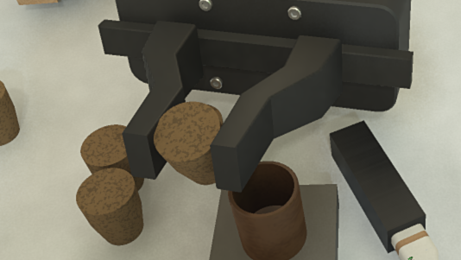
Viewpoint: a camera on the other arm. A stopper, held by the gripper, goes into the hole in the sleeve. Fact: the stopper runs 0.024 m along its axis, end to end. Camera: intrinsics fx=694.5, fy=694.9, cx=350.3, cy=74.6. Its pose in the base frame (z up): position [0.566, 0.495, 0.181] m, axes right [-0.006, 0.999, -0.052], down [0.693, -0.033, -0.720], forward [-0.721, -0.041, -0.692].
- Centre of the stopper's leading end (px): [209, 164]
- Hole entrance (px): [263, 187]
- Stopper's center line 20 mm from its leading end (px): [190, 136]
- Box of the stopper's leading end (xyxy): [187, 144, 230, 185]
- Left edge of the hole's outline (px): [232, 196]
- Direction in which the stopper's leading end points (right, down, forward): [0.12, 0.54, 0.84]
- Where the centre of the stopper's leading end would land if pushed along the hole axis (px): [210, 168]
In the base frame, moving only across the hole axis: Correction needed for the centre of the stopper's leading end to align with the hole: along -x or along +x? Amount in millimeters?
+x, 8.7 mm
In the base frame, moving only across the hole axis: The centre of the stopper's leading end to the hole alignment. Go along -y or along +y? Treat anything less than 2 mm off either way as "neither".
+y
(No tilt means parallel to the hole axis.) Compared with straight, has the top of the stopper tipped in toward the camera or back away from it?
It has tipped 12 degrees in toward the camera.
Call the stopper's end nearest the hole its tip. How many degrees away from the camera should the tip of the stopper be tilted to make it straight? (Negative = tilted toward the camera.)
-12°
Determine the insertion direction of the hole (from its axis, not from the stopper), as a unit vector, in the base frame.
[0.00, 0.00, -1.00]
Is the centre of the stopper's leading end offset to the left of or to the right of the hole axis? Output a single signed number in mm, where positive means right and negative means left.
-14.8
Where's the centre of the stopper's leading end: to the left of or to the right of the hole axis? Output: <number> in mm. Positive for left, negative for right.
14.8
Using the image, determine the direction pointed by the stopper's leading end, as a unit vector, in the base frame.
[-0.23, 0.06, -0.97]
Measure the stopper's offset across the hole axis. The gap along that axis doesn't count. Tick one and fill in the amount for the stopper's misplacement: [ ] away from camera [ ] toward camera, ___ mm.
Away from camera, 14.3 mm
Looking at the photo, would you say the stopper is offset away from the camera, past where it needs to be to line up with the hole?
Yes
